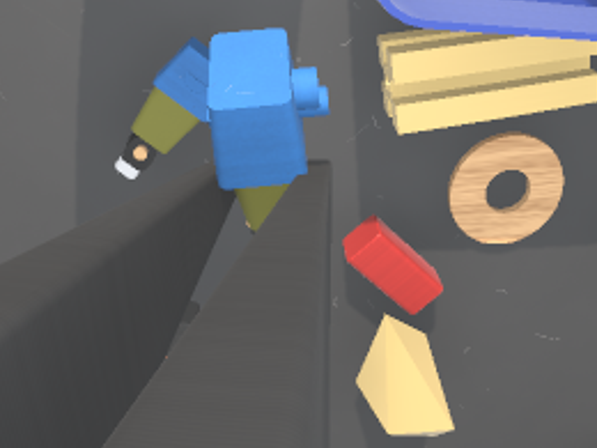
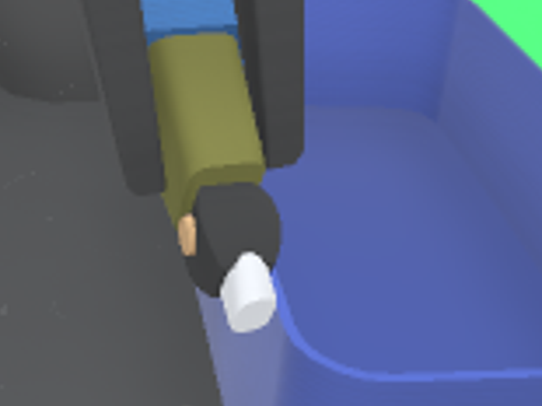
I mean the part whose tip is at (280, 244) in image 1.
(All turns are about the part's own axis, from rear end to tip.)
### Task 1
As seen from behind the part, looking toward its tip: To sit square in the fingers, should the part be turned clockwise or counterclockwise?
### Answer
Clockwise

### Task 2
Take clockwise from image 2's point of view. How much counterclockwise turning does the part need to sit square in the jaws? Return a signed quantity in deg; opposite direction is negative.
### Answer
9

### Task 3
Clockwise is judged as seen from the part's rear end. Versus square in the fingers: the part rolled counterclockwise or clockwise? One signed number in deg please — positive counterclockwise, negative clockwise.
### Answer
9
